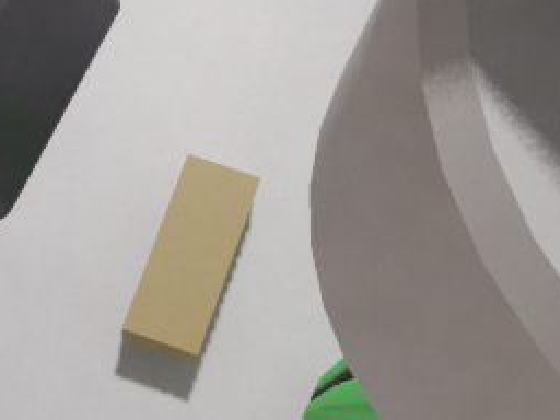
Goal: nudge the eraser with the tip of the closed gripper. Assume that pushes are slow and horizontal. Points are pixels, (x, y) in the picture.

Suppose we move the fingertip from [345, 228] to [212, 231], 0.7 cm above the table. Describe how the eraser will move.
It slides, and turns counterclockwise by about 20° (seen from above).
